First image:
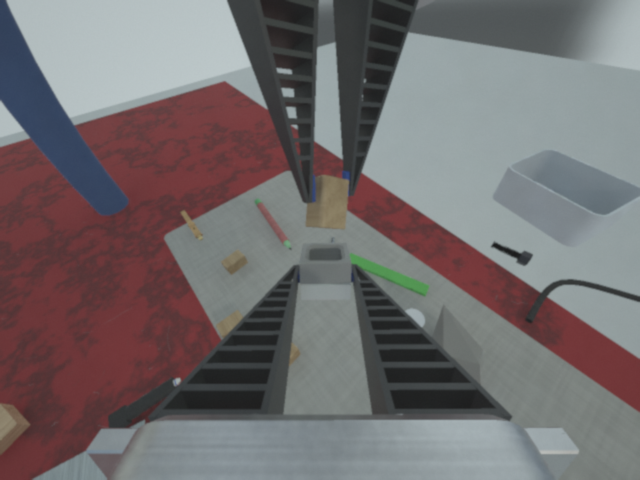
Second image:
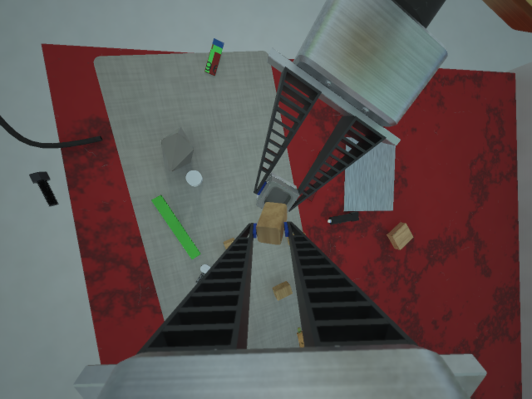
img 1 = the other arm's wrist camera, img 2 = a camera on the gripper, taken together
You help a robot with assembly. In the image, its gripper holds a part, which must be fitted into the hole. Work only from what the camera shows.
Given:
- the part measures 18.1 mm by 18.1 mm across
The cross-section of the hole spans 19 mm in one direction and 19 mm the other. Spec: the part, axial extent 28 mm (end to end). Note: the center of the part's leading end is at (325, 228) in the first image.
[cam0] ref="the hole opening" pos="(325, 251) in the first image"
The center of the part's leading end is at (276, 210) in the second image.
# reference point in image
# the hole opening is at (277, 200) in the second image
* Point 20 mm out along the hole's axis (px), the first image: (324, 218)
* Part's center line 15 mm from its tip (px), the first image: (326, 201)
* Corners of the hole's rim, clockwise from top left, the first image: (309, 245), (340, 245), (342, 258), (307, 259)
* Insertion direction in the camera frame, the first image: [0.02, 0.93, 0.37]
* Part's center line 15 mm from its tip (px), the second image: (272, 223)
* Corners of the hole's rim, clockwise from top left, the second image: (274, 187), (292, 197), (281, 213), (262, 204)
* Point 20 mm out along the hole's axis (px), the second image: (279, 211)
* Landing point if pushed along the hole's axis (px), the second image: (275, 203)
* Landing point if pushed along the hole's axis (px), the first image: (325, 249)
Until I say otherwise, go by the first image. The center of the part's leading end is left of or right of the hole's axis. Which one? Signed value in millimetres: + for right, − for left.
0
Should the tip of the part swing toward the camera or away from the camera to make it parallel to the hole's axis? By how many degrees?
Away, 20°
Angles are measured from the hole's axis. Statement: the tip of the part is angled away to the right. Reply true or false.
false
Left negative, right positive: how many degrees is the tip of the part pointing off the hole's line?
-5°
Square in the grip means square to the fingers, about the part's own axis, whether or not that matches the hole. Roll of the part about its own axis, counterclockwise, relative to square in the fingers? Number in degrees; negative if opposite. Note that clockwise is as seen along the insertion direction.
+2
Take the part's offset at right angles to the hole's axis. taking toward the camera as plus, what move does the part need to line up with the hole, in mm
+3 mm
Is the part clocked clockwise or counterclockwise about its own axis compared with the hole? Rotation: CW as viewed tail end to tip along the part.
Counterclockwise
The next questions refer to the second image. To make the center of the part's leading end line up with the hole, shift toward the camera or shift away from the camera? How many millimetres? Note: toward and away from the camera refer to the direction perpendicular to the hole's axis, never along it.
Toward, 2 mm
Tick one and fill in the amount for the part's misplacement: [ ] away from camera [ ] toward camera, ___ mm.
Away from camera, 2 mm
